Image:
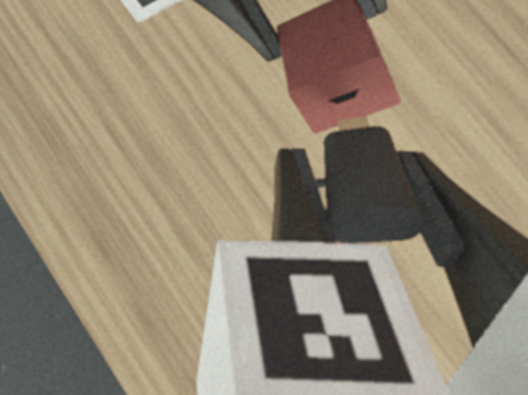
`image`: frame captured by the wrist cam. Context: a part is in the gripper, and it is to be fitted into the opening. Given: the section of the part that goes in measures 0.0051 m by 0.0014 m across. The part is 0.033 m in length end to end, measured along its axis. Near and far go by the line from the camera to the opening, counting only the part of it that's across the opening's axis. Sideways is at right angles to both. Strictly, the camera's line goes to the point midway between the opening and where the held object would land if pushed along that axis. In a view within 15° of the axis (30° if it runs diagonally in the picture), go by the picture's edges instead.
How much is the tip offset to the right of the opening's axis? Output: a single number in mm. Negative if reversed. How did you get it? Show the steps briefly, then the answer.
Tip at (352, 121), opening at (344, 97)
Gap along the axis ≈ 5.1 mm
Pushed straight in, it lands at (347, 103)
Its miss has a component of 1.0 px to the right
Scale that way ≈ 5.59 px/mm
Offset = 1.0 / 5.59 = 0.2 mm
Final answer: 0.2
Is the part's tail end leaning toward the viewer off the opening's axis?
yes
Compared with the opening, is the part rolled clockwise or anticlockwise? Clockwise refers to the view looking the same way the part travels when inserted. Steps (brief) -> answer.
Across its tip, its midline runs from (338, 123) to (367, 119)
Matched to the opening, that would run from (339, 126) to (366, 116)
So it's rolled about 14° clockwise
Final answer: clockwise
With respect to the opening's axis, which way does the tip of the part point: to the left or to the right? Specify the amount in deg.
right, 2°
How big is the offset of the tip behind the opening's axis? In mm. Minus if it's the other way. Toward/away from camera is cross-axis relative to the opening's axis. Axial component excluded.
1.5
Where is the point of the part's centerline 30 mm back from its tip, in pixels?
(371, 214)
